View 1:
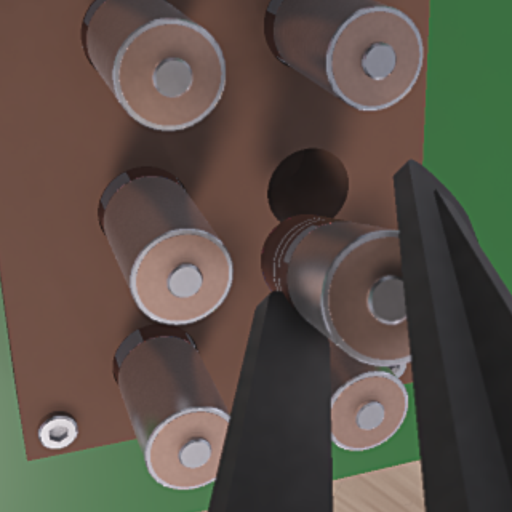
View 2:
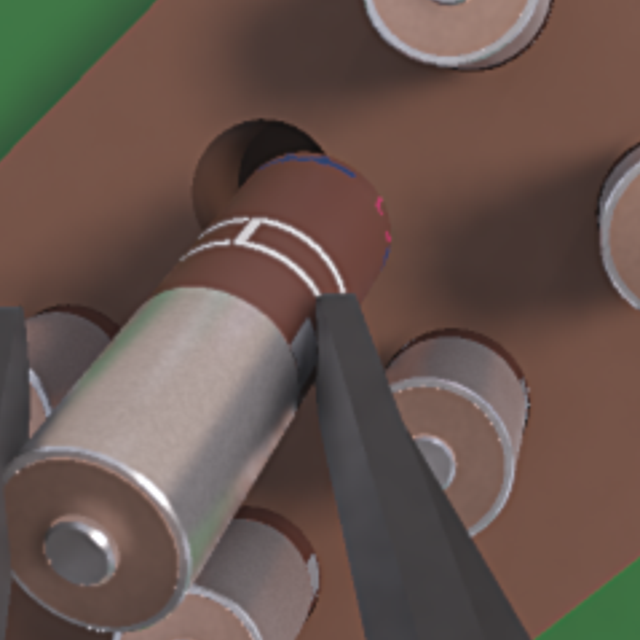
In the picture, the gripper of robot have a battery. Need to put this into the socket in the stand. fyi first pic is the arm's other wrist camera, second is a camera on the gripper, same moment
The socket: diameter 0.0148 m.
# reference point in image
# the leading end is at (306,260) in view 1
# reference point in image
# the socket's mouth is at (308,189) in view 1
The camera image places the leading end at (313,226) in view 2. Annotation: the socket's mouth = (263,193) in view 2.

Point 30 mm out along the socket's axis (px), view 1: (379,257)
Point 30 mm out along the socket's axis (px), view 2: (192,216)
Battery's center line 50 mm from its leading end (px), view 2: (85,545)
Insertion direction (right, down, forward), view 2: [0.27, -0.14, 0.95]
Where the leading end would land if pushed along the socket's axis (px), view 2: (343,211)
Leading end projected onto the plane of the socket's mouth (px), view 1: (271,220)
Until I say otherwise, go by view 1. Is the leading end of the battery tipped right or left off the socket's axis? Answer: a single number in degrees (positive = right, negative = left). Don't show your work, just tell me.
8
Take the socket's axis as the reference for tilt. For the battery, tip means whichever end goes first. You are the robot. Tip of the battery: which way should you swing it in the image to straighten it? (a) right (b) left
b
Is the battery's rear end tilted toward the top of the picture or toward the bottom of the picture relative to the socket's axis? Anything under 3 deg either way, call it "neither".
Up
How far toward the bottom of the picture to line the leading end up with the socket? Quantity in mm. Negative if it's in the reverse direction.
-4.6
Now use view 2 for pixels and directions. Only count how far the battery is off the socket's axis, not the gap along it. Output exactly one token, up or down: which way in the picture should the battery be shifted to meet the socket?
up
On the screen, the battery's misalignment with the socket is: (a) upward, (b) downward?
(b) downward
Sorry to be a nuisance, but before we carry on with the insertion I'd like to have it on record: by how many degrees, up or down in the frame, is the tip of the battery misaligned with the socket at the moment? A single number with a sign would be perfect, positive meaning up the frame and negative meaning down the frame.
+20°
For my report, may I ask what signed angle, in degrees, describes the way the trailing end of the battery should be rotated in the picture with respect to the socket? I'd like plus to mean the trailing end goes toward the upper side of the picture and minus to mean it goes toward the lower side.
+20°
